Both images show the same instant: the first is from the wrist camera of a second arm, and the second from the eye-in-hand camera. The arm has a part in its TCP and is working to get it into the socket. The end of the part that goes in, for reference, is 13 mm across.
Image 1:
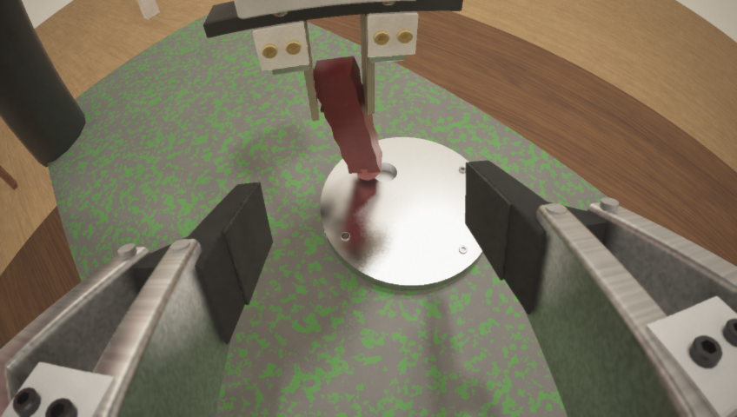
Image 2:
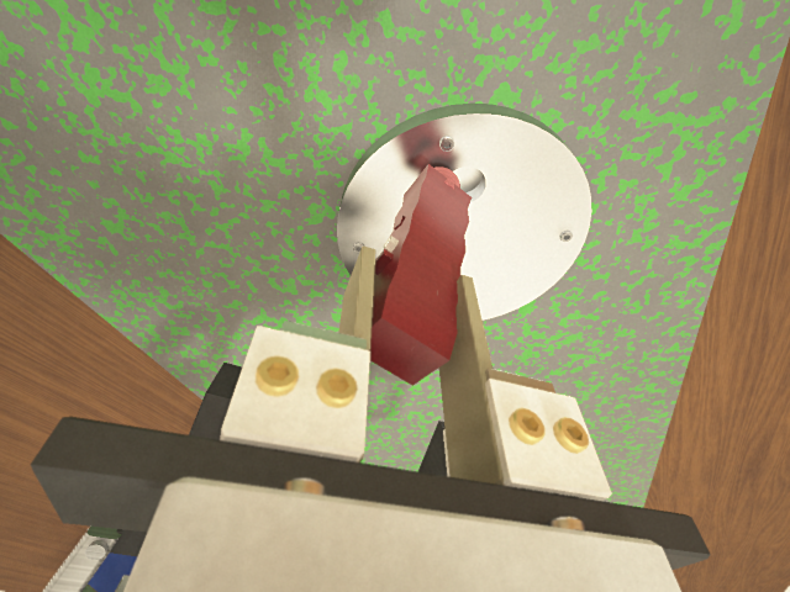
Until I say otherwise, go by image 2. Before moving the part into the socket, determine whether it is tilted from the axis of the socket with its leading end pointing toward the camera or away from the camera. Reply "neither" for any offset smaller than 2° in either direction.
Away
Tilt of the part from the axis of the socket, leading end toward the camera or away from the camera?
Away
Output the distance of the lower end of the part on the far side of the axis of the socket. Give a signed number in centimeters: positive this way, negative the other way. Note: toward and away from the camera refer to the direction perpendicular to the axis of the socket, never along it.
-0.46
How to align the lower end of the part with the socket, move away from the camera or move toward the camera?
Away
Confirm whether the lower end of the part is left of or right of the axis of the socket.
Left
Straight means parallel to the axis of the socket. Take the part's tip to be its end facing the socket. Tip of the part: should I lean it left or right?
Left.
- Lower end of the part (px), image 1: (368, 170)
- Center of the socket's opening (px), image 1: (384, 172)
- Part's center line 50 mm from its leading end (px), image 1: (345, 104)
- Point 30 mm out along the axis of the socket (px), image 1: (386, 133)
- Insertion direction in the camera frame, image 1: [0.01, 0.53, 0.85]
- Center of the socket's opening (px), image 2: (465, 185)
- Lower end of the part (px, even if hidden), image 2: (439, 185)
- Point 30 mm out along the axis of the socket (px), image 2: (478, 239)
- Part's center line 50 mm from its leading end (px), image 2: (415, 284)
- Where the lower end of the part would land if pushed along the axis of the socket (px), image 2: (439, 179)
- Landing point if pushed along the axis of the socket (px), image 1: (368, 175)
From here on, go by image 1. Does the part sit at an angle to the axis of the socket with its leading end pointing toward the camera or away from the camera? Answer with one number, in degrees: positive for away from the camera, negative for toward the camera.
+3
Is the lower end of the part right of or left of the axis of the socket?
Left
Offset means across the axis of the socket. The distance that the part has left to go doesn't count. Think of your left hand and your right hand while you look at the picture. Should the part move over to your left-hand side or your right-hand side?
It should move over to the right-hand side.
